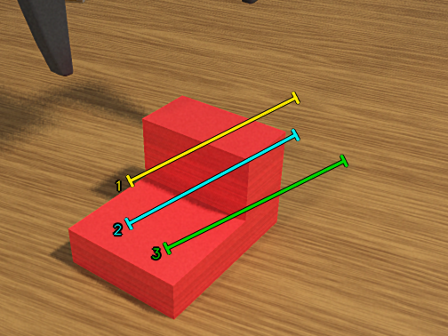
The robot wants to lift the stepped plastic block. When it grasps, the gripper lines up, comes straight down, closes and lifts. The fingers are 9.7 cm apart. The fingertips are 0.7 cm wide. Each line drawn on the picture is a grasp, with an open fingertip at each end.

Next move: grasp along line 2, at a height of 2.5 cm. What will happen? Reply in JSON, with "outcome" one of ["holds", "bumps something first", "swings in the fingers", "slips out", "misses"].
{"outcome": "holds"}
